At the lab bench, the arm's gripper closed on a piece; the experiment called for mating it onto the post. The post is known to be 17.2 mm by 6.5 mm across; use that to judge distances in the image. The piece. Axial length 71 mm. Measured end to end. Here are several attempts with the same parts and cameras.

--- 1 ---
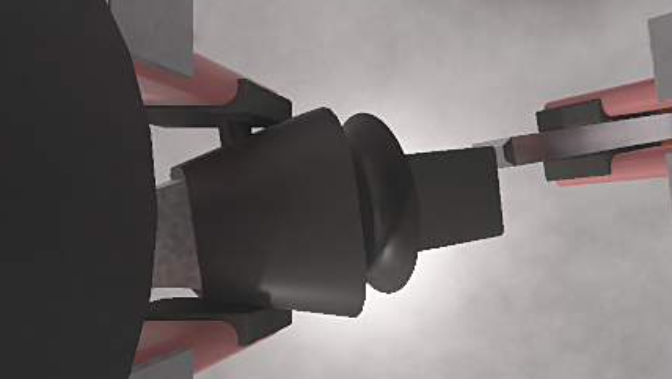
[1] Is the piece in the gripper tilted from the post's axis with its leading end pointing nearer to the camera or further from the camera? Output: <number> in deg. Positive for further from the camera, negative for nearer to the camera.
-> 0
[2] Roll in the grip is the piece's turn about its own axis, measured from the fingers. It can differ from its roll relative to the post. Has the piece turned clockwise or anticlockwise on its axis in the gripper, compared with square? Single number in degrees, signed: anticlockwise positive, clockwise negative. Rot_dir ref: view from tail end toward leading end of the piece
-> -2
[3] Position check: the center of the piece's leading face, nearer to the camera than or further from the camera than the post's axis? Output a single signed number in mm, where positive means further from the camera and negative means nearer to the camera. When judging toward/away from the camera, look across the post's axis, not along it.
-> -5
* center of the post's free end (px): (487, 155)
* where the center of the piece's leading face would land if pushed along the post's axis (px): (503, 182)

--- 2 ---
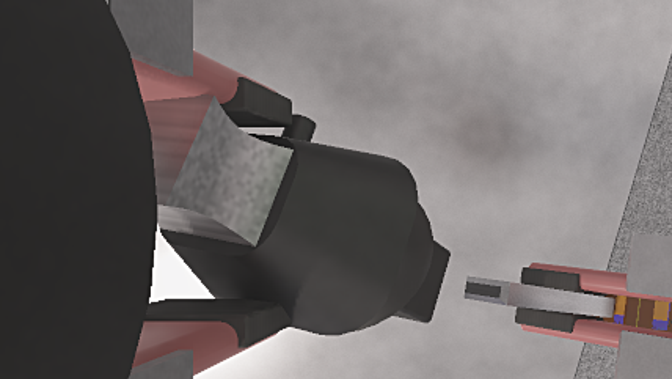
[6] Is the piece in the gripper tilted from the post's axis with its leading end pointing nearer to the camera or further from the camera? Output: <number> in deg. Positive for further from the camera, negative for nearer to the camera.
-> 19
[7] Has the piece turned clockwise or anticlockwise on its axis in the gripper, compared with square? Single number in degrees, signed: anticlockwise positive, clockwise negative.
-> -7
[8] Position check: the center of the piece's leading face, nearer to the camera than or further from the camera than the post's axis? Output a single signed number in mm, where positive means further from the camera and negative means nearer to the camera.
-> -2
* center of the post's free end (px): (482, 289)
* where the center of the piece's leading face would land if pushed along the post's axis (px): (486, 290)

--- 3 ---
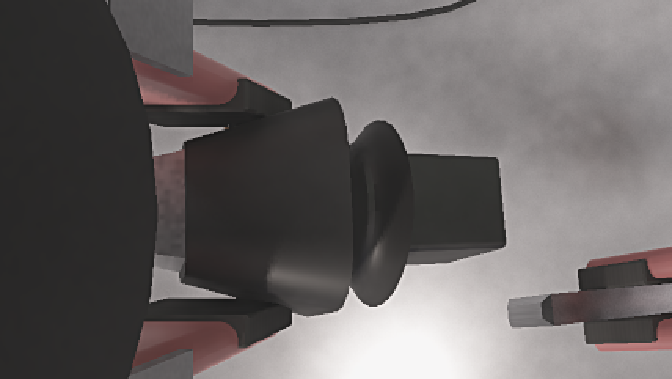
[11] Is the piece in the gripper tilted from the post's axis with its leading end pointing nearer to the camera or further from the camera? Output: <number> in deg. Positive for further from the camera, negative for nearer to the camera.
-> 0
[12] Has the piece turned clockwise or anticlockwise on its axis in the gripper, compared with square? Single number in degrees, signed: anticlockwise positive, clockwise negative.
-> 10
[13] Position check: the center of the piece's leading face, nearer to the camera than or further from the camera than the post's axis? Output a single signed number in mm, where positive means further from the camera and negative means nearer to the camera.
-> 1
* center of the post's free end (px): (523, 312)
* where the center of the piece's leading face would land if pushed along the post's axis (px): (515, 214)

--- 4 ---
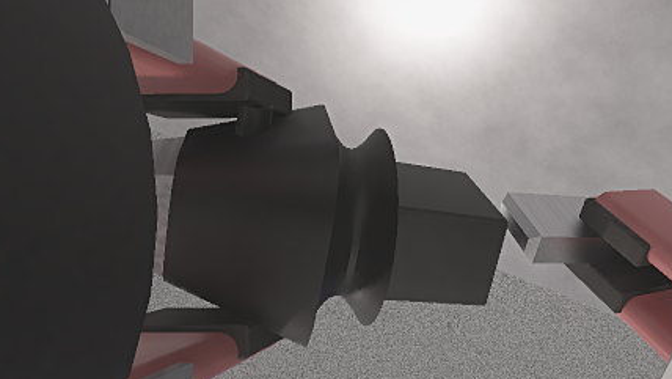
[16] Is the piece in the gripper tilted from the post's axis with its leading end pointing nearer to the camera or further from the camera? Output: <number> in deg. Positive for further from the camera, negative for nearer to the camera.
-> -4
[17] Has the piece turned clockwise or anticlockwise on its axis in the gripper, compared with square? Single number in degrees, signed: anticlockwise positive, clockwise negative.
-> -22
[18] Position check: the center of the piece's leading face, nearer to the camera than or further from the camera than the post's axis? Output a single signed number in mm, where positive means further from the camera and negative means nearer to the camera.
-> 1
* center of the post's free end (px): (512, 226)
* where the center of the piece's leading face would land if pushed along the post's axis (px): (508, 235)

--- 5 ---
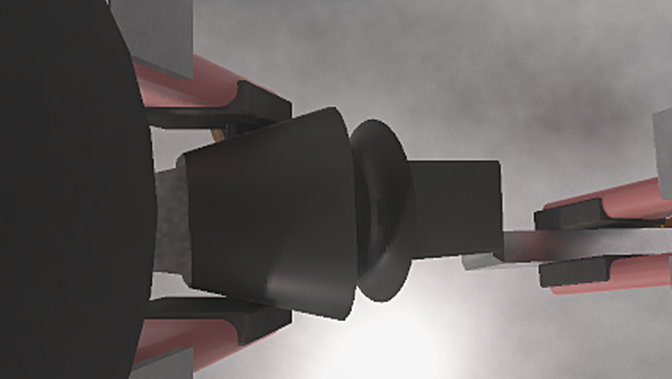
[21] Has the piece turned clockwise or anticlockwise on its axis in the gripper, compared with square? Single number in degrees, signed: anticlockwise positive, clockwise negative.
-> 0
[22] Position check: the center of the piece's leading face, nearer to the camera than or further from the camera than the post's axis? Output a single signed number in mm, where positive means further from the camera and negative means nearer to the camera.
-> 2
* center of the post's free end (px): (476, 252)
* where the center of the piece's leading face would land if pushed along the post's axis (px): (472, 206)

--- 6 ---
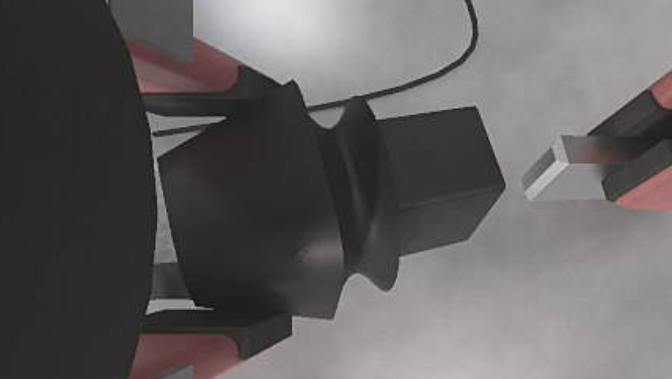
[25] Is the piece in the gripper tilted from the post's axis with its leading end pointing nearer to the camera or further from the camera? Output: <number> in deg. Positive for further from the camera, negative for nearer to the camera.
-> -4
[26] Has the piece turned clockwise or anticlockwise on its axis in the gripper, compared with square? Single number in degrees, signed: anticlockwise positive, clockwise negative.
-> 23
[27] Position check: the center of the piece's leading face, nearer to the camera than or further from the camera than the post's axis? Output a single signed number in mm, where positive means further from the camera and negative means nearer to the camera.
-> 3
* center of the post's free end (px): (537, 169)
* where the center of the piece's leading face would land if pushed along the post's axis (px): (529, 177)

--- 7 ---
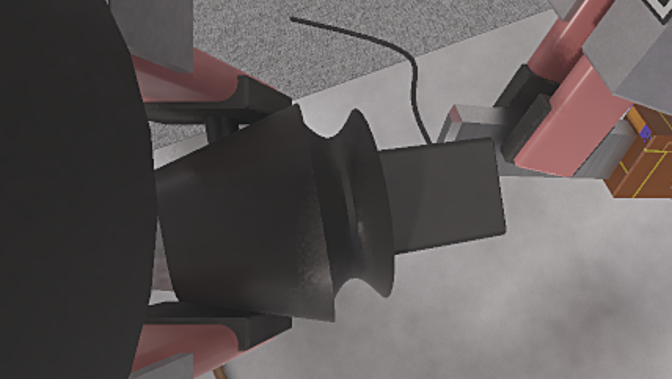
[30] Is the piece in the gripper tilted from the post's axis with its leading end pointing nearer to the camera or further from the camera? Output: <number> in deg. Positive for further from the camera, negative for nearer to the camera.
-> -9
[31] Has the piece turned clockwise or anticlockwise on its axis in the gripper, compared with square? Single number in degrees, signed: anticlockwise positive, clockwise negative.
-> -1
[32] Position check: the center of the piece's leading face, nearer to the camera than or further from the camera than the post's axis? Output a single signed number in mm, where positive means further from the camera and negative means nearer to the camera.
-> -30
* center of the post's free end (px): (441, 139)
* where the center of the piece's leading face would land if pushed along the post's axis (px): (500, 188)

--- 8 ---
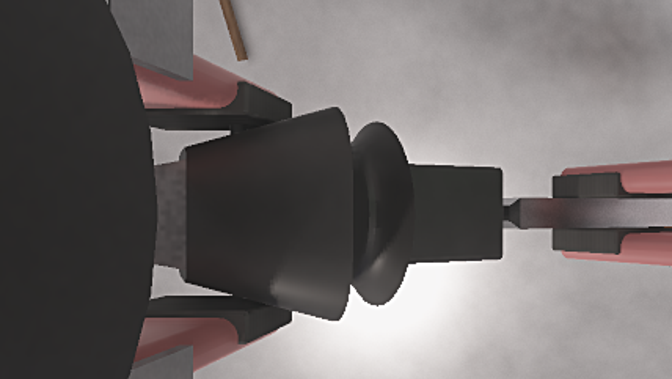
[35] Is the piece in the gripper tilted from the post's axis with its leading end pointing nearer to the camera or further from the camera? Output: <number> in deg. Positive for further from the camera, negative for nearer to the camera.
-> 0
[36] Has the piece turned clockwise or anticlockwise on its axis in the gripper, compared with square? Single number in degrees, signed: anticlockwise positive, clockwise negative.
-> 0
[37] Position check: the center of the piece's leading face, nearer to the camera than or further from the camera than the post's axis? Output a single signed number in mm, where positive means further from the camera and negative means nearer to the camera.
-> 0
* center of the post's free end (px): (493, 213)
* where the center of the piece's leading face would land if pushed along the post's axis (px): (493, 213)
